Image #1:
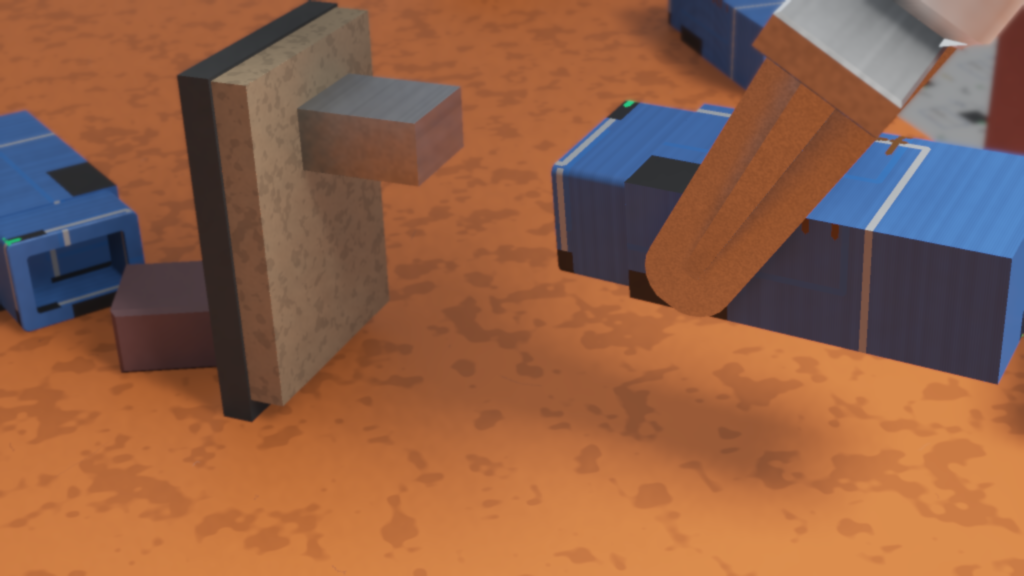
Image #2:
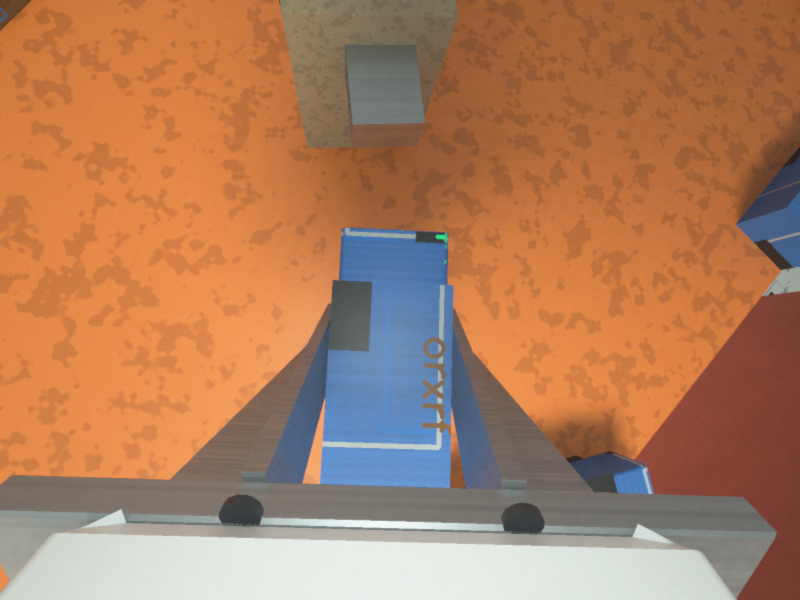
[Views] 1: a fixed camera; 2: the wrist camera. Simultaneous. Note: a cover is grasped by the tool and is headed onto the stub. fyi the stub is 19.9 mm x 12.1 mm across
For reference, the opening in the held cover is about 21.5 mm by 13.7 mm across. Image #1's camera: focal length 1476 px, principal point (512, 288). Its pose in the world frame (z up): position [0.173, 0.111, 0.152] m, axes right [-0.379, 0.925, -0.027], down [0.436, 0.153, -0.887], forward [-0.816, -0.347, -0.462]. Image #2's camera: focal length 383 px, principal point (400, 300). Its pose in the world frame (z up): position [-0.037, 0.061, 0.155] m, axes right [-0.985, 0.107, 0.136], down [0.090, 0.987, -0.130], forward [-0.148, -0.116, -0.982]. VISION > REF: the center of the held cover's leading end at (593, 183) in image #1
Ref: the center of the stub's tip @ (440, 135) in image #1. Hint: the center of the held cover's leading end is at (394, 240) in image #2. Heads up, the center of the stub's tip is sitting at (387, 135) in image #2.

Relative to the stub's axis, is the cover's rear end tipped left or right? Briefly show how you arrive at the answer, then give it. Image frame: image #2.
Leading end at (394, 240)
50 mm back along its center line: (387, 417)
If it were straight, that would be at (413, 416)
The difference has a component of 26.0 px left
At about 3.63 px/mm, that's 26.0 / 3.63 = 7.2 mm
Its rear end leans asin(7.2 / 50) = 8° that way, so its leading end points right
Answer: left
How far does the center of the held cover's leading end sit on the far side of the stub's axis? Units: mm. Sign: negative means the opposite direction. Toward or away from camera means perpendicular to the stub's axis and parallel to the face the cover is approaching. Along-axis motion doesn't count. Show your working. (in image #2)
Image #2: leading end at (394, 240), stub at (387, 135)
Image #1: leading end at (593, 183), stub at (440, 135)
Let g be the gap along the axis, d the offset away from image #2's camera, and s the offset to the right in image #2
s ≈ -1.2 mm
In image #2 it looks 28.2 mm out along the axis: 0.87 g + 0.5 d = 28.2
In image #1 it looks 5.0 mm across the axis (down is positive): 0.84 d - 0.54 s = 5.0
Solving: g = 29.4 mm, d = 5.2 mm
Answer: +5.2
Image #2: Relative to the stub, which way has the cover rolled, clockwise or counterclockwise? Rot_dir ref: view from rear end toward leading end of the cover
counterclockwise
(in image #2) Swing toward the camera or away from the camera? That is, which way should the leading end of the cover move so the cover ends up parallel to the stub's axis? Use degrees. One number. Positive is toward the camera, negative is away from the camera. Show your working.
If it were straight, the cover would be seen about 75° from end-on
It's seen about 73° from end-on
Its rear end leans 75 - 73 = 2° toward the camera, so its leading end points away from the camera
Answer: +2
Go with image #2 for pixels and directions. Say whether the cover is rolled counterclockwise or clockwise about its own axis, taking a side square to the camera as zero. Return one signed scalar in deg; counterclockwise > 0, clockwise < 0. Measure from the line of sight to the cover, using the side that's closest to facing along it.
-1
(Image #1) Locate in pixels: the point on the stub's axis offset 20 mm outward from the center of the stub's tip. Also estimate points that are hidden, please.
(542, 148)
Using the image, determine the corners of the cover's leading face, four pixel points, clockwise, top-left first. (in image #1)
(549, 166), (627, 96), (631, 198), (557, 273)
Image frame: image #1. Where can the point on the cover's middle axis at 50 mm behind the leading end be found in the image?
(868, 238)
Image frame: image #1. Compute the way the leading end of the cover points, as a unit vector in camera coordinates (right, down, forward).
[-0.86, -0.21, 0.47]
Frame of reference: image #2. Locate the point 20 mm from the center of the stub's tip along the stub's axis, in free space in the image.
(394, 202)
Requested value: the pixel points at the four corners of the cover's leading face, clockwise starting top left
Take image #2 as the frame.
(341, 226), (449, 231), (438, 252), (348, 248)
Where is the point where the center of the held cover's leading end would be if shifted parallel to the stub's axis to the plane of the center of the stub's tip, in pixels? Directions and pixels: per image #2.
(384, 145)
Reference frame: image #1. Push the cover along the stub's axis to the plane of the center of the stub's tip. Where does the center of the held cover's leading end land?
(440, 162)
